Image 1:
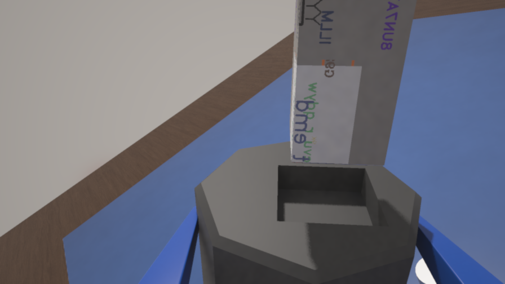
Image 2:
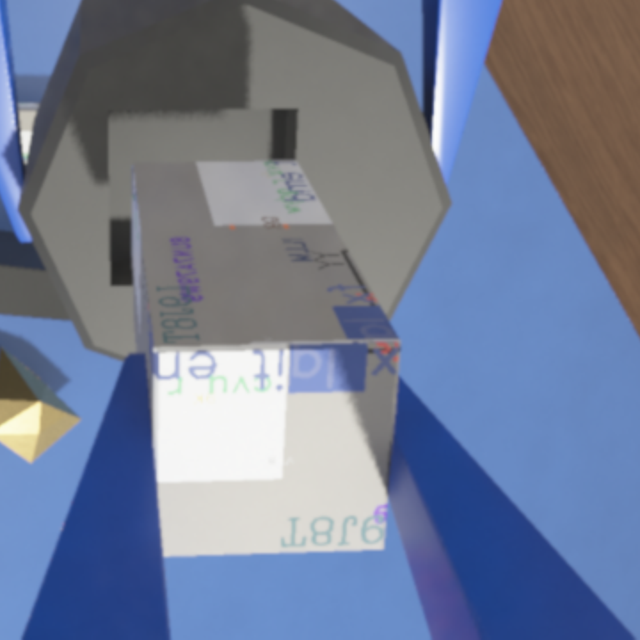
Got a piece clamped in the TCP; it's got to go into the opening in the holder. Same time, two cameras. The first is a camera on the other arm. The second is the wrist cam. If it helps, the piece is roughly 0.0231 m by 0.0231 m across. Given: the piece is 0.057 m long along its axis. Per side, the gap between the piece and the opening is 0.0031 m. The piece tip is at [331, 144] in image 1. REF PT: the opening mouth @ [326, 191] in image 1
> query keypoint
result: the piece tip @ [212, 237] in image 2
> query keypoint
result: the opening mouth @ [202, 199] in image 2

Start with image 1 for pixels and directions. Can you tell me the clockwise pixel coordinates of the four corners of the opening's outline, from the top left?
[278, 165], [365, 168], [388, 226], [276, 221]

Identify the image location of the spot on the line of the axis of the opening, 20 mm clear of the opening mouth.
[332, 132]

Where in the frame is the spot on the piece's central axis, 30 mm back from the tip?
[343, 34]

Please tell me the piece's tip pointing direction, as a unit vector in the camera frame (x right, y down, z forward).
[0.00, 0.89, 0.46]

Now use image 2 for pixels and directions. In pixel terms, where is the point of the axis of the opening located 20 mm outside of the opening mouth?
[215, 246]

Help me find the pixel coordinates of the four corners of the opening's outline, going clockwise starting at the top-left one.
[108, 110], [298, 108], [290, 282], [110, 286]

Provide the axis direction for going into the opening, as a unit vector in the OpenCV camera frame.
[-0.06, -0.33, 0.94]

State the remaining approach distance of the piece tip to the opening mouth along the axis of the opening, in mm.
16 mm

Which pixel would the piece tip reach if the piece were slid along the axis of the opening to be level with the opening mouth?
[202, 199]

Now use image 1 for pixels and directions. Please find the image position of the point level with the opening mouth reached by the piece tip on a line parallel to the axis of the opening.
[326, 191]

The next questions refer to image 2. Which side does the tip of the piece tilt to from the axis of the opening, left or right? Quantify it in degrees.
0°

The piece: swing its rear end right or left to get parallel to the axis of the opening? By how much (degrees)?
0°
